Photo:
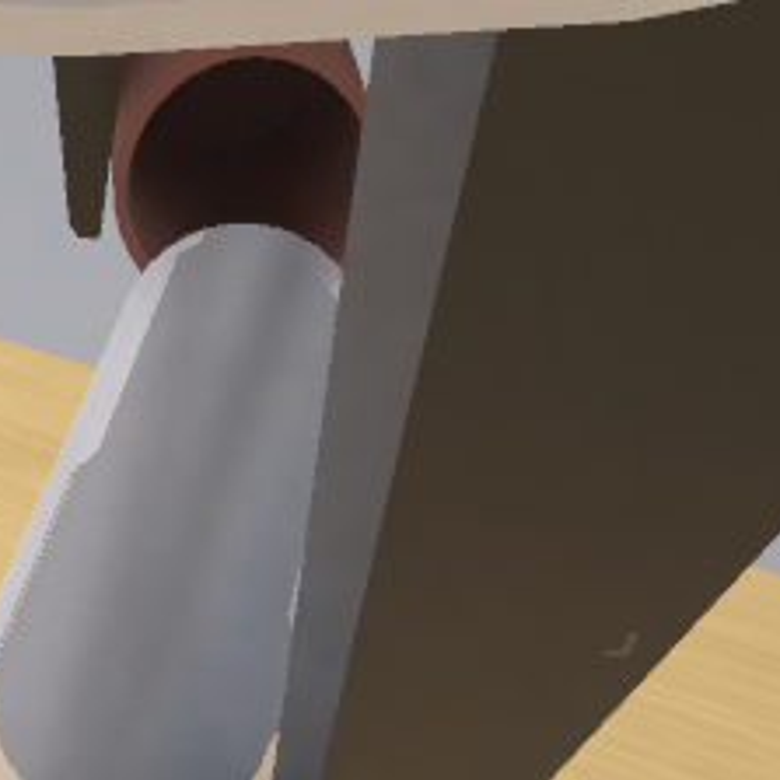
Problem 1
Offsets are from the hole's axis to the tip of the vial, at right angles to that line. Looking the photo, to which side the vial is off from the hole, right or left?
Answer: Left
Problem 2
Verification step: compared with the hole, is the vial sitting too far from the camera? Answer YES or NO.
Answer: YES
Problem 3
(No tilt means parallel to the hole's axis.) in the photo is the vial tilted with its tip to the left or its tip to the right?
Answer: right
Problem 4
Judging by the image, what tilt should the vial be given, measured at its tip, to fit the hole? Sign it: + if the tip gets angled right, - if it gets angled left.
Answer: -10°
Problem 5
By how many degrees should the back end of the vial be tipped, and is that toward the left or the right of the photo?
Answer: 10°, toward the right.
